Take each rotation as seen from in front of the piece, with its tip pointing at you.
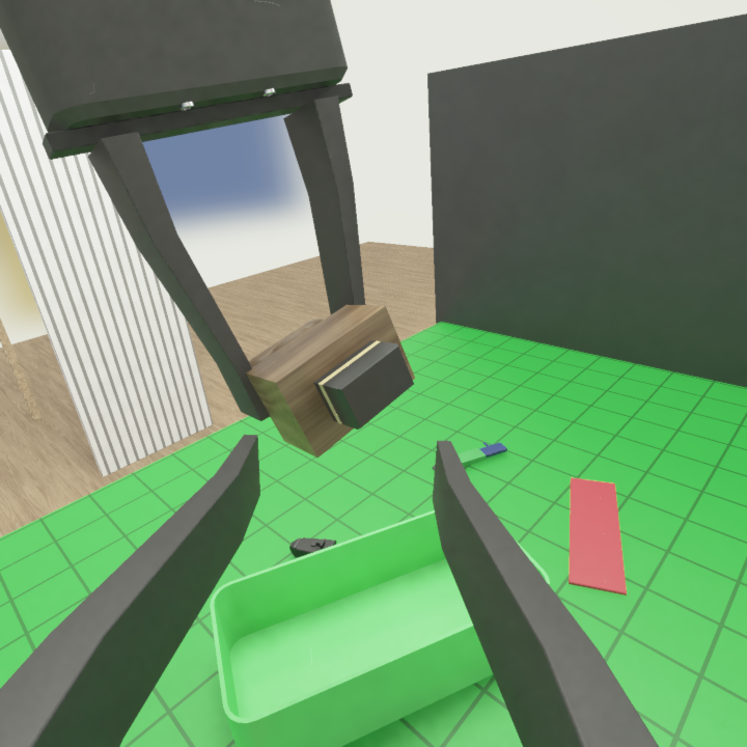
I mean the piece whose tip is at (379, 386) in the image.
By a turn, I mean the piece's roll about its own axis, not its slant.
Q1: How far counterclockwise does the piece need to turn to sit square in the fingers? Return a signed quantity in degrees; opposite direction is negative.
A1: -9
